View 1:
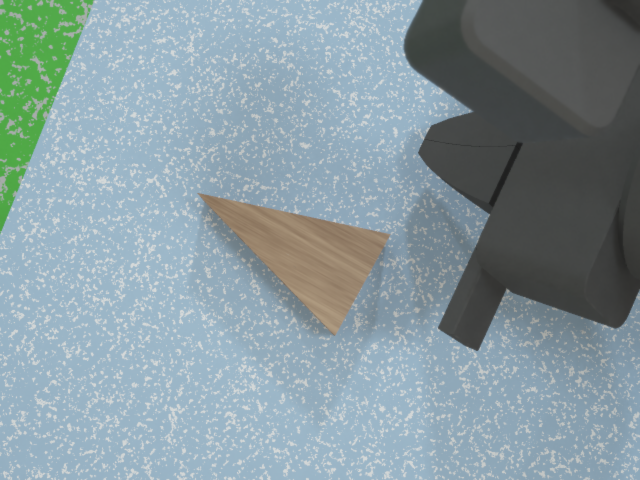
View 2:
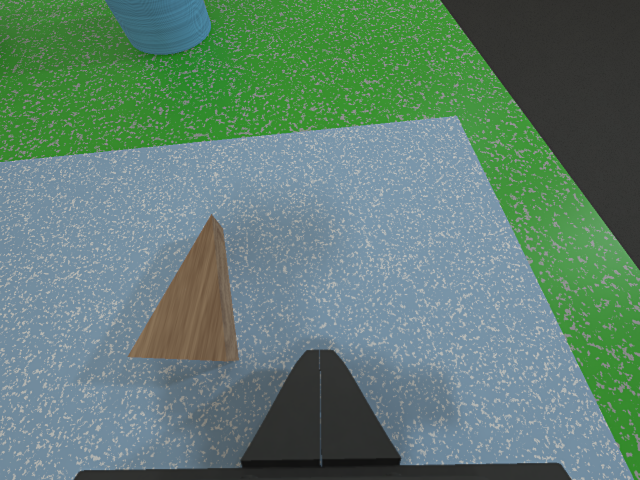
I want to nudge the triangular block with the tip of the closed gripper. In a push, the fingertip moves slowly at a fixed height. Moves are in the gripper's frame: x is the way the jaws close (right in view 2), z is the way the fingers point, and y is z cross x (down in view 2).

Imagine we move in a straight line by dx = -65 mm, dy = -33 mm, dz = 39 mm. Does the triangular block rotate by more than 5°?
Yes
